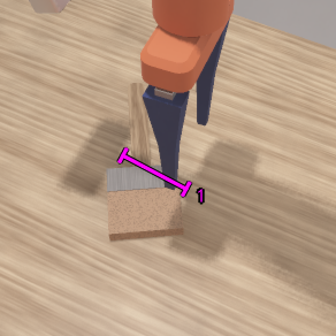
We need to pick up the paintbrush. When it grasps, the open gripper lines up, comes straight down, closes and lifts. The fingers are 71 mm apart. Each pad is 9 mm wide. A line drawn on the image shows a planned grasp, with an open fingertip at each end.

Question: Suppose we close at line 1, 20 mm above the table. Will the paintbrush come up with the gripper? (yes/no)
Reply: no
